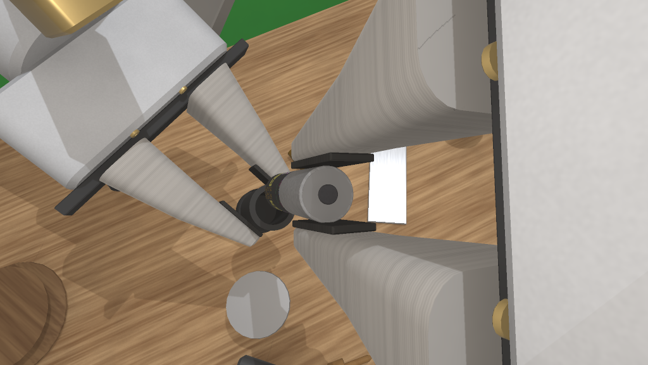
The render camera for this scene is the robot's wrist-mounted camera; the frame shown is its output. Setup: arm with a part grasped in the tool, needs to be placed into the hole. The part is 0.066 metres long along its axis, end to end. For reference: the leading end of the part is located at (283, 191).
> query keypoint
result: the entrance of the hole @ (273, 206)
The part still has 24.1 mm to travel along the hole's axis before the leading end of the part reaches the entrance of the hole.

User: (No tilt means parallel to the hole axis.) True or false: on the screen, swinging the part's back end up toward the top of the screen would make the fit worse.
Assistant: False
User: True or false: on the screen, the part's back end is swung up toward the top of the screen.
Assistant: False
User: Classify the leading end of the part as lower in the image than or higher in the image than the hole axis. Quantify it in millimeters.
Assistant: higher, 5.8 mm
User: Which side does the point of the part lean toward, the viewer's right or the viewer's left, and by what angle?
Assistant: The viewer's right, 1.9°
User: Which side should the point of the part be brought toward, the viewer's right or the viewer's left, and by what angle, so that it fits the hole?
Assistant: The viewer's left, 1.9°
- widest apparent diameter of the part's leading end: 37 px
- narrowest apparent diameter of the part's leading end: 36 px
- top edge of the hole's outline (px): (273, 189)
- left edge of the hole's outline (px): (255, 206)
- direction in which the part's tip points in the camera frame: [-0.32, 0.01, 0.95]
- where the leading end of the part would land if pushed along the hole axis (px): (272, 196)
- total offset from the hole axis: 5.8 mm
